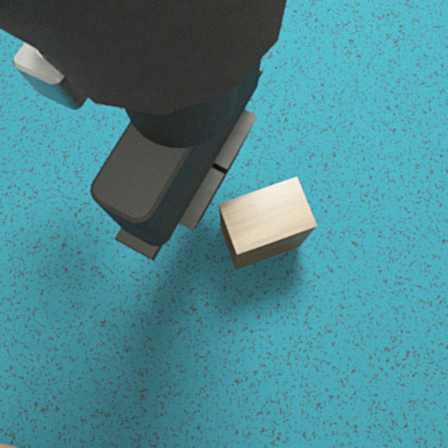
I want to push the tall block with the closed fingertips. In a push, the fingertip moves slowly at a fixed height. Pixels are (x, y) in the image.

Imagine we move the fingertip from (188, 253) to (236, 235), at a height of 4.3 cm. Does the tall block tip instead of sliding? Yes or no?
No
